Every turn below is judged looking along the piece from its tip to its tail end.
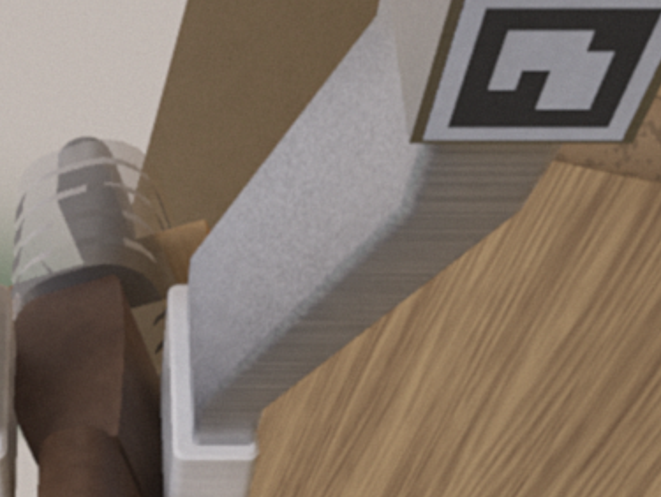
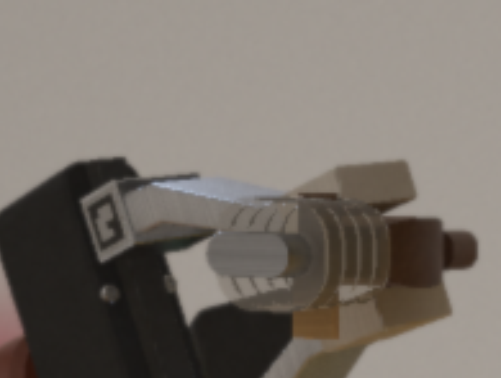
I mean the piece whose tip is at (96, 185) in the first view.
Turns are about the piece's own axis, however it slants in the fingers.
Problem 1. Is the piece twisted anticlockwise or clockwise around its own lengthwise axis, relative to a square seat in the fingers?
clockwise
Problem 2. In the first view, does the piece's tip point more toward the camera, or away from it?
away
